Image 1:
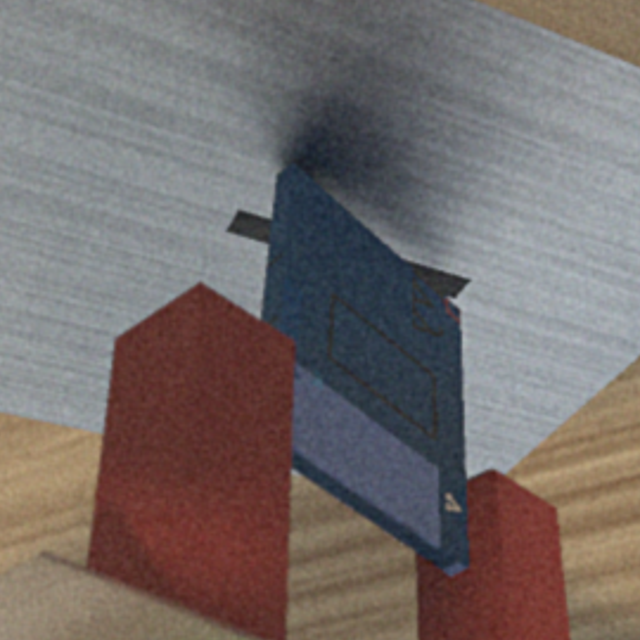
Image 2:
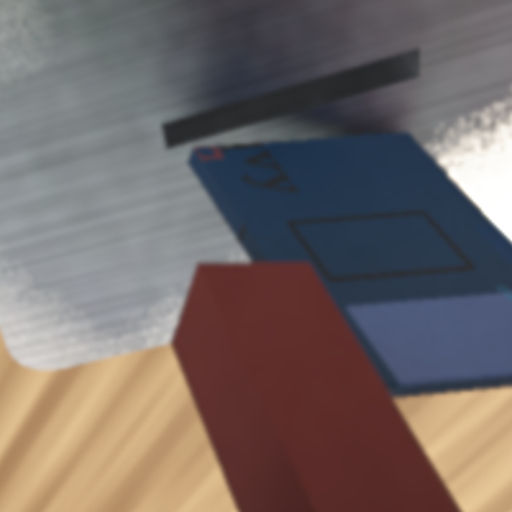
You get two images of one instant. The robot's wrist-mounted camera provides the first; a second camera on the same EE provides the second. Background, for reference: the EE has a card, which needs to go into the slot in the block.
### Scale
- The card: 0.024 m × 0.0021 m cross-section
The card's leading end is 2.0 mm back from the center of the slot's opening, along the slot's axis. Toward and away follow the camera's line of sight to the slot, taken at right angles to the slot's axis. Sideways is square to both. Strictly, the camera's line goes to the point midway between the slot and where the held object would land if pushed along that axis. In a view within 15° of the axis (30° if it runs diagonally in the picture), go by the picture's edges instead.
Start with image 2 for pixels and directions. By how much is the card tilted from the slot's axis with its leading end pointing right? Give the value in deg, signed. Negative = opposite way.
-4

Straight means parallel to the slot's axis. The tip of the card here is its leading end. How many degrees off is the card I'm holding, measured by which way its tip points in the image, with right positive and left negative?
-4°

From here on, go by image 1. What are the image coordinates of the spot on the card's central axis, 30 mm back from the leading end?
[366, 489]

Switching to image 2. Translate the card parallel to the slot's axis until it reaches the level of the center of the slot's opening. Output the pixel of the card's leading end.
[290, 136]

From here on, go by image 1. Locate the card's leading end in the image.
[373, 244]

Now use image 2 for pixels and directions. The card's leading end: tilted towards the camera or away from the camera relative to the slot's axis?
towards

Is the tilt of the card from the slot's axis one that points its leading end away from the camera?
no

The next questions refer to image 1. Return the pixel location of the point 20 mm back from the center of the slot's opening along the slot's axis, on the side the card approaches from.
[356, 426]

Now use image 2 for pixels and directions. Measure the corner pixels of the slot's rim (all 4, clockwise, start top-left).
[161, 123], [419, 47], [419, 77], [166, 149]

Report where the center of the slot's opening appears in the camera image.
[287, 101]

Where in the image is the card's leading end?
[297, 146]

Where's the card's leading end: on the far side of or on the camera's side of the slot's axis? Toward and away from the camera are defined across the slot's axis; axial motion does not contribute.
far side

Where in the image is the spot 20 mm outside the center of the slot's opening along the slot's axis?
[367, 216]

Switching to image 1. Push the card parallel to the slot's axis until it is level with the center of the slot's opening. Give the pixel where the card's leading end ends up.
[373, 228]

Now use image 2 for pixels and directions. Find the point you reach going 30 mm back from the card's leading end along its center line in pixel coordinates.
[472, 364]

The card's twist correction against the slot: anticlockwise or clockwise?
The twist correction is anticlockwise.

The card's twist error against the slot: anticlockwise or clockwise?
The twist error is clockwise.

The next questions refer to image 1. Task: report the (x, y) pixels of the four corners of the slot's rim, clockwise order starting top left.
[238, 209], [471, 279], [455, 299], [225, 231]

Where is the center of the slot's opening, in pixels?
[352, 256]
